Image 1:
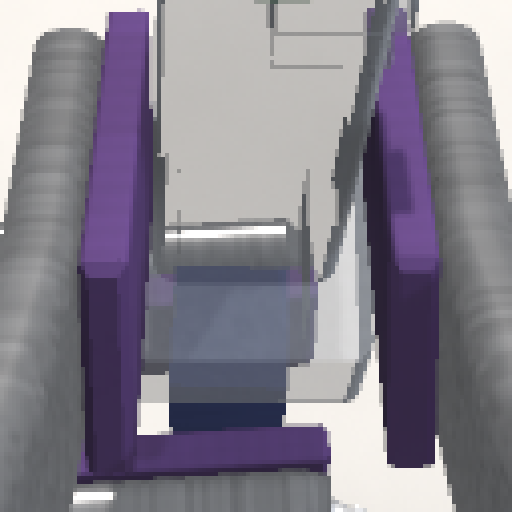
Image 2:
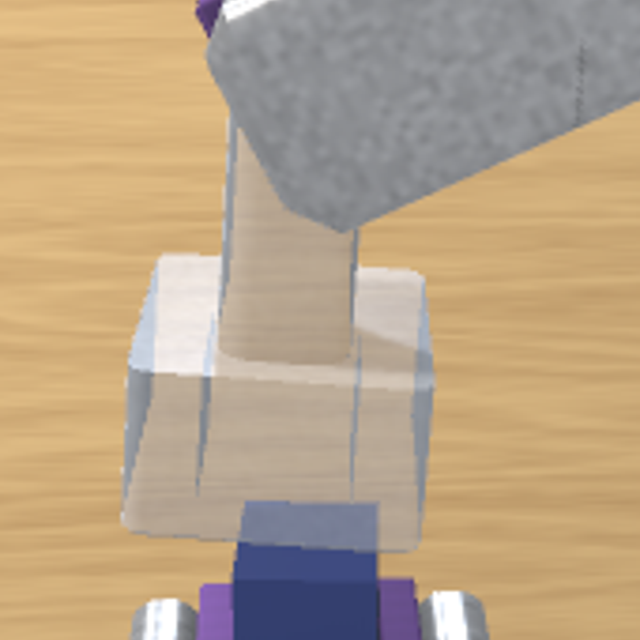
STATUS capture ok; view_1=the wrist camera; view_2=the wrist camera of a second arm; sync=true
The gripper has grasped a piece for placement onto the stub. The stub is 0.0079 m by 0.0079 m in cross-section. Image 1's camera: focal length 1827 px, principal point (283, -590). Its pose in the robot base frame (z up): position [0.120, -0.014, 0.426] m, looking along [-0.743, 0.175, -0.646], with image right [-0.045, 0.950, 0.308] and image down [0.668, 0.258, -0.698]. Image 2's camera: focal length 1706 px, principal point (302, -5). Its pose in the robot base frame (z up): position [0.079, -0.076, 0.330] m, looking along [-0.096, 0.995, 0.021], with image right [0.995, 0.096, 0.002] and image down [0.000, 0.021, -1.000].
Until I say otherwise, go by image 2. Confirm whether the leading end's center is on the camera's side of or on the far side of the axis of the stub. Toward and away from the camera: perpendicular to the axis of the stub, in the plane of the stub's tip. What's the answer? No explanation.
Far side

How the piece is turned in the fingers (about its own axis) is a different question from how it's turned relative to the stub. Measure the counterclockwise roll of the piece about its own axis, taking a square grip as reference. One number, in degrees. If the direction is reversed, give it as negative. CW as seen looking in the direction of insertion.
0

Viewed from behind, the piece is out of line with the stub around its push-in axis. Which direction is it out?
Counterclockwise

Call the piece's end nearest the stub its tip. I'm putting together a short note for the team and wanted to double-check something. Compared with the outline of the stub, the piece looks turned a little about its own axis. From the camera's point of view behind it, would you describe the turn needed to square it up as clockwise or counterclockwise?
Clockwise

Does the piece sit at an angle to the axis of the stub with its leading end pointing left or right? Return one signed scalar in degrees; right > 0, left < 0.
-5

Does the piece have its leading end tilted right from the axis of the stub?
No

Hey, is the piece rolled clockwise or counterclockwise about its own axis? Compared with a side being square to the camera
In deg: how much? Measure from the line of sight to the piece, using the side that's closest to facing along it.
Clockwise, 1 deg

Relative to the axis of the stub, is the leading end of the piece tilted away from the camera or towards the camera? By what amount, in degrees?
Towards, 1 deg
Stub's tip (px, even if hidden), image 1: (230, 325)
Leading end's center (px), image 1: (239, 275)
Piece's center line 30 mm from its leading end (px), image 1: (261, 93)
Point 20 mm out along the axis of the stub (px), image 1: (233, 191)
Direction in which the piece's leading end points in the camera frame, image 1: [-0.06, 0.68, 0.73]
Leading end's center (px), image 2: (276, 471)
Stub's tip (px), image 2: (307, 539)
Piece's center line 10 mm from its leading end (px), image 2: (286, 306)
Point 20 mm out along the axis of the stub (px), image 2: (298, 210)
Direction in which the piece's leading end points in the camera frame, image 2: [-0.06, 0.97, 0.23]
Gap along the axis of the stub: 4.0 mm
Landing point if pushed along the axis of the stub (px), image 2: (278, 534)
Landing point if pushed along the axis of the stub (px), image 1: (238, 299)
